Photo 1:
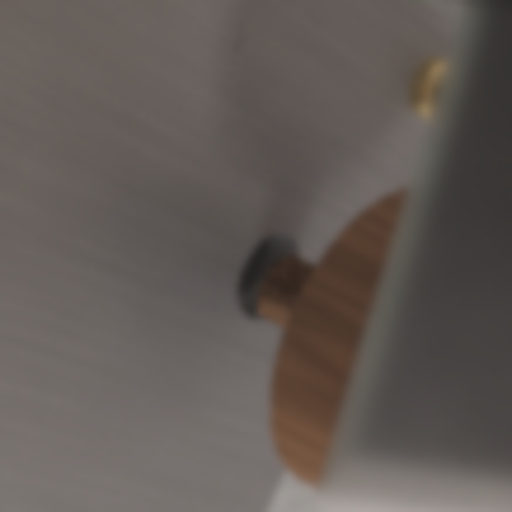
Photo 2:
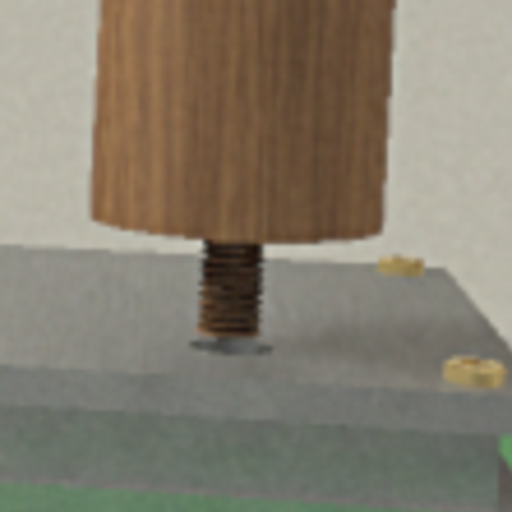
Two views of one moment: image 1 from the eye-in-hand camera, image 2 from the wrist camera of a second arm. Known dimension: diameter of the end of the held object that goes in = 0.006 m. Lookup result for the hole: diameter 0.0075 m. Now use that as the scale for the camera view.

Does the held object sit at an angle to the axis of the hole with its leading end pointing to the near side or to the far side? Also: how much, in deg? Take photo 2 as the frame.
0 deg
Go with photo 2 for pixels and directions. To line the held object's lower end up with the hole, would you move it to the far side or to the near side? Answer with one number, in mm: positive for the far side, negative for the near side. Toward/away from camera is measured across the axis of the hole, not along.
0.2
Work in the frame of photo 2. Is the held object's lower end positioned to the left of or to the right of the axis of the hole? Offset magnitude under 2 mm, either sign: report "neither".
neither
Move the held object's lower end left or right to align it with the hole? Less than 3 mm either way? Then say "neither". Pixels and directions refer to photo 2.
neither
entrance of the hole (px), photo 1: (269, 276)
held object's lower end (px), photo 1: (280, 287)
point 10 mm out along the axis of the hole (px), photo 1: (365, 327)
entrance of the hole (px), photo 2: (231, 346)
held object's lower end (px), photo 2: (228, 333)
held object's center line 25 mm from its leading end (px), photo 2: (243, 58)
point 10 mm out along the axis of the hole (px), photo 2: (237, 238)
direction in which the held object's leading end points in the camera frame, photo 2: [-0.02, 0.99, 0.13]
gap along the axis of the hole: 1.3 mm
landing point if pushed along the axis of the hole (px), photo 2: (228, 347)
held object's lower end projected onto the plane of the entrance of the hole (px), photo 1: (269, 280)
